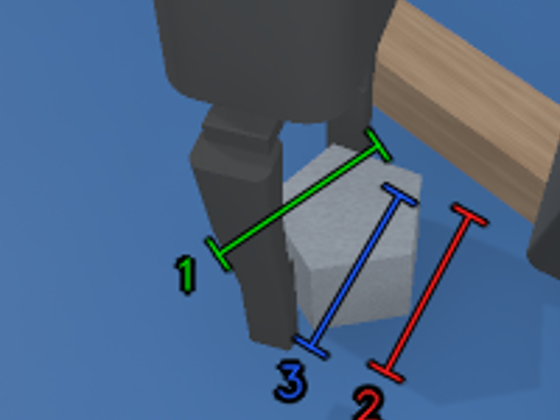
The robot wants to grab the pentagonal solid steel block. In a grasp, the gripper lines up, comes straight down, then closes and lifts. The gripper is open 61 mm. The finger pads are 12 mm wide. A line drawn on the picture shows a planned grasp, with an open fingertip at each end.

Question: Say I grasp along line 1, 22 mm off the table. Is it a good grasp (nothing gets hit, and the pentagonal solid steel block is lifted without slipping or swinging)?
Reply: Yes
